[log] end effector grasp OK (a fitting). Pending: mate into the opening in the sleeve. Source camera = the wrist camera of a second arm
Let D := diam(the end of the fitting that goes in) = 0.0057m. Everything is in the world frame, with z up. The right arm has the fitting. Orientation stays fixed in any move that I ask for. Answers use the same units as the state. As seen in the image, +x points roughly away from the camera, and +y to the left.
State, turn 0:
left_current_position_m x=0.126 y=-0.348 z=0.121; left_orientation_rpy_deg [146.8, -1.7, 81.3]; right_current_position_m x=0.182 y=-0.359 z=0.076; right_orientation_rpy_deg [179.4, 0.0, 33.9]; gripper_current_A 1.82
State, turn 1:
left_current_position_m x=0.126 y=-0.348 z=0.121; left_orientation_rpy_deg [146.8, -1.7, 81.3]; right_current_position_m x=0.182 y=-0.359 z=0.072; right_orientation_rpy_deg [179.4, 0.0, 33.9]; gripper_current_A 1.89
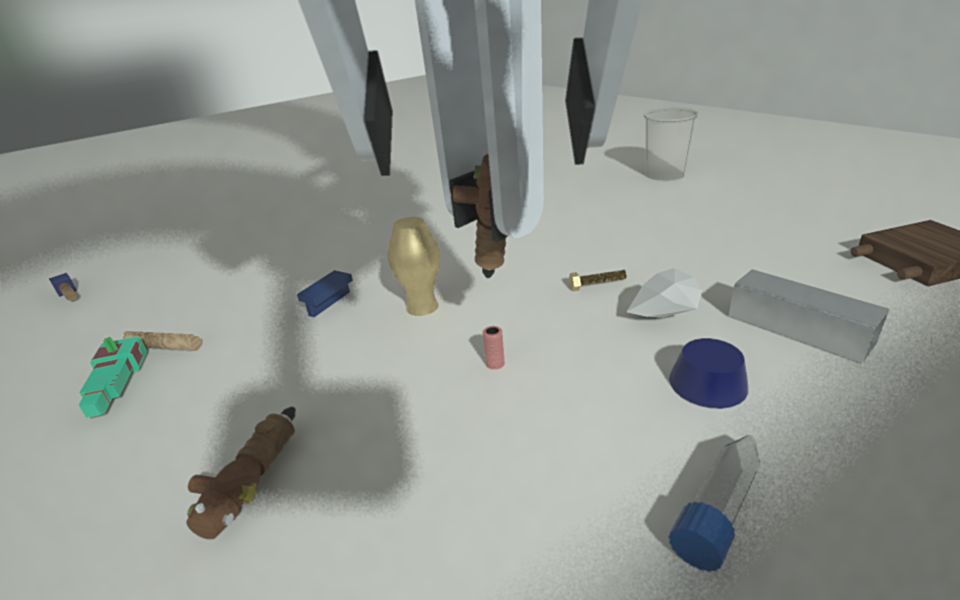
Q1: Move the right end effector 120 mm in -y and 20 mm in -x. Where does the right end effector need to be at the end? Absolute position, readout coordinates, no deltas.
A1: x=0.162 y=-0.479 z=0.072
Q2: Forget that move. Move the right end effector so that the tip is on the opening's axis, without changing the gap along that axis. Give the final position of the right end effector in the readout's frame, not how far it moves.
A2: x=0.175 y=-0.358 z=0.072
